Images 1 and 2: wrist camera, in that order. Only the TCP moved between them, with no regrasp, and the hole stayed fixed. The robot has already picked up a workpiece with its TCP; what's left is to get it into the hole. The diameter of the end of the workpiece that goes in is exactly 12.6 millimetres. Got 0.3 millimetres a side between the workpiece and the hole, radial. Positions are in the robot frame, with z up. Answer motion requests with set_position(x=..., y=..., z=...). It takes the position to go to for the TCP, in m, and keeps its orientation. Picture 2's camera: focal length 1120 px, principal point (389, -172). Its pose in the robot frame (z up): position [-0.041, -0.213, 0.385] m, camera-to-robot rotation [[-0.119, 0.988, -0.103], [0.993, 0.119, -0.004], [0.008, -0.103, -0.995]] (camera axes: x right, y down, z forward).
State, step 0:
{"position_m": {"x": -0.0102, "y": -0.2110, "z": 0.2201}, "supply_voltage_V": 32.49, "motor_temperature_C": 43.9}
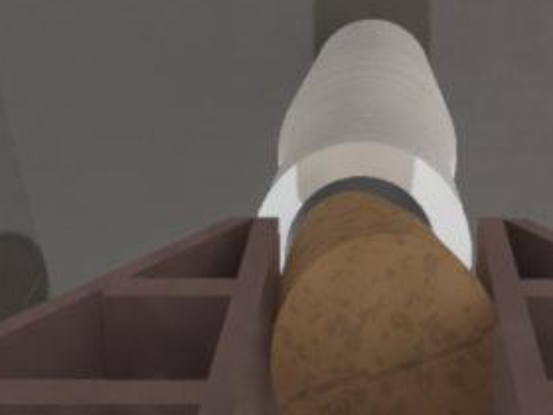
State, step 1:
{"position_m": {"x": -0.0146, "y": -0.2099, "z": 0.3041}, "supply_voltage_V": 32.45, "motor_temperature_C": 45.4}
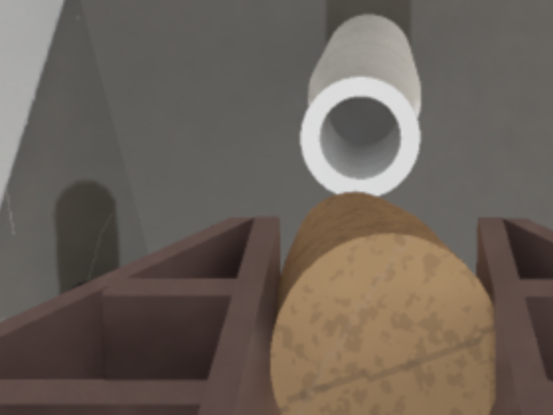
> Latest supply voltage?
32.45 V

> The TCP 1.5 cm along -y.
set_position(x=-0.0146, y=-0.2249, z=0.3041)
